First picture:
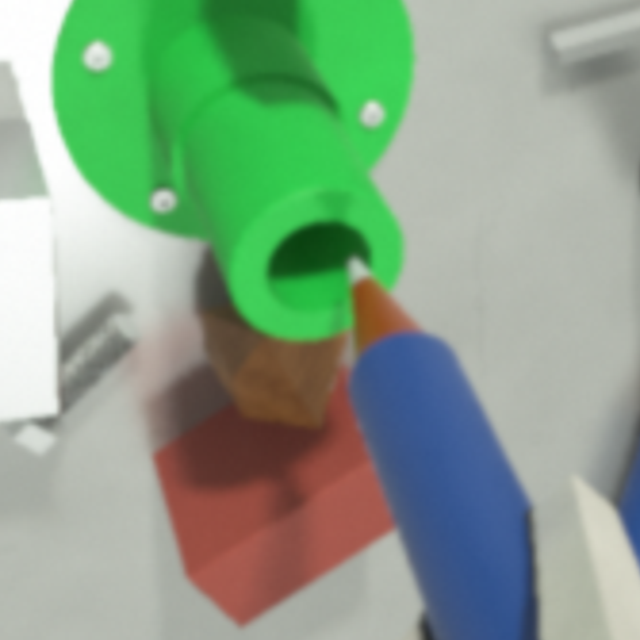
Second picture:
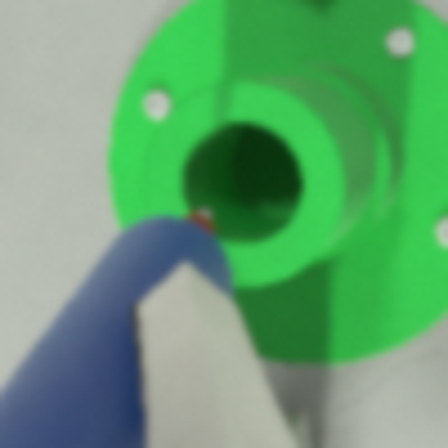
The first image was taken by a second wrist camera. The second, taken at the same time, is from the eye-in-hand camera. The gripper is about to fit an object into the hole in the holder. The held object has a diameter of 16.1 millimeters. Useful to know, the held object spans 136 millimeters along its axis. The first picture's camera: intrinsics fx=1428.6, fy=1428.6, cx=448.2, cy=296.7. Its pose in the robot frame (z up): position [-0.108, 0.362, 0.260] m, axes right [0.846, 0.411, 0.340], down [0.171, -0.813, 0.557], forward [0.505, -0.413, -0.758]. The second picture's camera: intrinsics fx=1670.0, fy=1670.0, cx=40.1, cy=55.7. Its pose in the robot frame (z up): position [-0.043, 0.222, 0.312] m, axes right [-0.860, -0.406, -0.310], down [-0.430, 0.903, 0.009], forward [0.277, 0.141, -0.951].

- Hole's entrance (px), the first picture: (319, 267)
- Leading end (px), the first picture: (354, 263)
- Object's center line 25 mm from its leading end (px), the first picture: (388, 342)
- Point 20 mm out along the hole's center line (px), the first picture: (355, 338)
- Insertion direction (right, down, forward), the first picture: [-0.34, -0.56, 0.76]
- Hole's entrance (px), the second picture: (241, 182)
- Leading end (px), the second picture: (204, 215)
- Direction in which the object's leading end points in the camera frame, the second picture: [0.22, -0.13, 0.97]
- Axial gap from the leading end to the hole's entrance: 6.7 mm
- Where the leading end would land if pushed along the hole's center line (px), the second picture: (214, 210)
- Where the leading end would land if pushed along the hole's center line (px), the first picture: (342, 241)

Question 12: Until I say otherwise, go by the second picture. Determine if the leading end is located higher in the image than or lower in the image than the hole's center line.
Lower

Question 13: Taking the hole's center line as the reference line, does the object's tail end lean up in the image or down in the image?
Down

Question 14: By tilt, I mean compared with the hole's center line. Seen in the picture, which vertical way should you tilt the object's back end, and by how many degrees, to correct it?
Up, 7°

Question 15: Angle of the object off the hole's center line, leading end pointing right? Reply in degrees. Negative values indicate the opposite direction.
-5

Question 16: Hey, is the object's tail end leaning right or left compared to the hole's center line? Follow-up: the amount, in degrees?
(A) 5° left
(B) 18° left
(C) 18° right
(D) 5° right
D

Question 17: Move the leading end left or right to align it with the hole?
Right

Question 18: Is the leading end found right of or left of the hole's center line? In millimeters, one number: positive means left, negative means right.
+4.0
